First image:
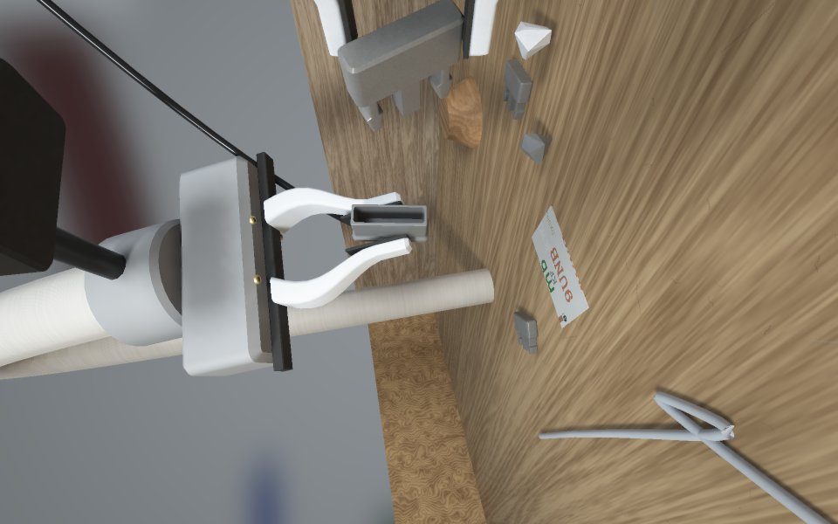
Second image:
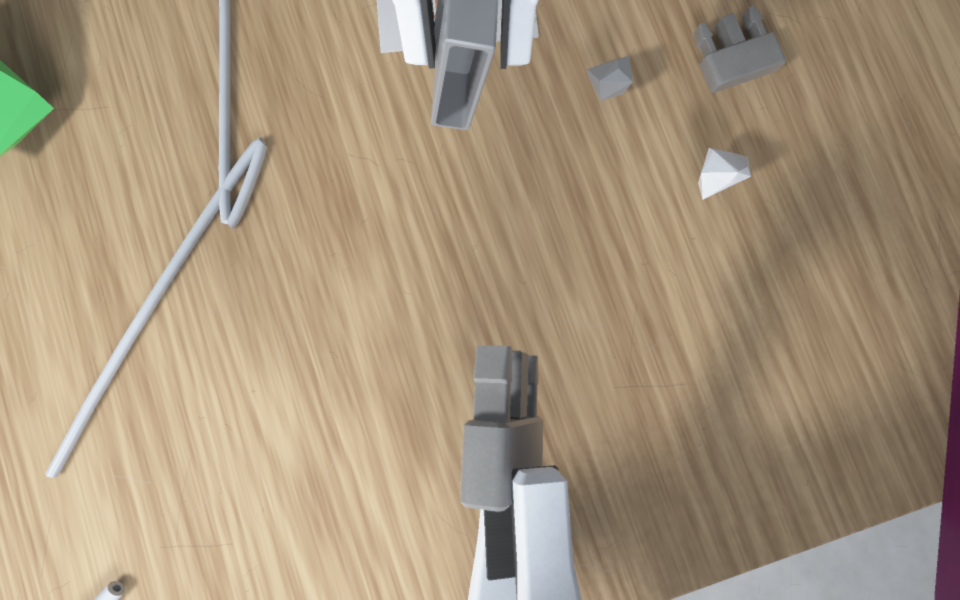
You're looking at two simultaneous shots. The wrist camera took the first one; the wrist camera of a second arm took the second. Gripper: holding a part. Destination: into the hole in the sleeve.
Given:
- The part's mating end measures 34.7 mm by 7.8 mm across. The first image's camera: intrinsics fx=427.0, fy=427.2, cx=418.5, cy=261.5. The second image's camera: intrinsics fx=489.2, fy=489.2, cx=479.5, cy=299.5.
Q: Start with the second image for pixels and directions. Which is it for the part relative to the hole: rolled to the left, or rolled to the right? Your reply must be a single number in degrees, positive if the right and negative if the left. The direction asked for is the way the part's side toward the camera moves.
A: -29
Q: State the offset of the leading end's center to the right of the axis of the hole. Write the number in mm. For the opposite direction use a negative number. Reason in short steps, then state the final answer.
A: Leading end at (510, 351), hole at (458, 92)
Gap along the axis ≈ 62.9 mm
Pushed straight in, it lands at (521, 120)
Its miss has a component of 64.7 px to the right
Scale that way ≈ 3.82 px/mm
Offset = 64.7 / 3.82 = 16.9 mm
=> 16.9
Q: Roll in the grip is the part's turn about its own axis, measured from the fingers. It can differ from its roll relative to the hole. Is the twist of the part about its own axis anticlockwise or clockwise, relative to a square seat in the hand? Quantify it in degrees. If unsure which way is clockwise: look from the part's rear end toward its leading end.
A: 29 degrees anticlockwise
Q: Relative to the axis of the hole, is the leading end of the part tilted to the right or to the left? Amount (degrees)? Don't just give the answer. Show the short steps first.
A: Leading end at (510, 351)
30 mm back along its center line: (506, 474)
If it were straight, that would be at (504, 473)
The difference has a component of 1.7 px to the right
At about 4.06 px/mm, that's 1.7 / 4.06 = 0.4 mm
Its rear end leans asin(0.4 / 30) = 1° that way, so its leading end points to the left
=> 1 degree left
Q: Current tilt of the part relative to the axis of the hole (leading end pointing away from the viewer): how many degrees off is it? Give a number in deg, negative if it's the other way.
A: 2
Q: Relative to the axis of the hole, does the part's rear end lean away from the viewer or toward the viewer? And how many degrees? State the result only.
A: 2 degrees toward
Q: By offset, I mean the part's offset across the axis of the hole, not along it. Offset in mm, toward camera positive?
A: -11.9 mm
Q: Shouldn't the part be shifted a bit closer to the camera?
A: Yes
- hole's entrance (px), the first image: (389, 214)
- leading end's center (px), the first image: (406, 105)
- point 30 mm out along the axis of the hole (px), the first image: (385, 189)
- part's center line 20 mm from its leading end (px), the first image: (403, 67)
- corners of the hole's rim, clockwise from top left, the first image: (353, 206), (424, 207), (424, 223), (353, 222)
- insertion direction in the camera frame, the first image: [-0.02, 0.26, 0.97]
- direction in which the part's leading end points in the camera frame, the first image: [0.02, 0.26, 0.96]
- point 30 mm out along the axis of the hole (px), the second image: (450, 208)
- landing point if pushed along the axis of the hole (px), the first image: (407, 180)
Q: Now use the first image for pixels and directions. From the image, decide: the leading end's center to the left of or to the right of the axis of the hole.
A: right
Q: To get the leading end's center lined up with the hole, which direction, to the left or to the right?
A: left
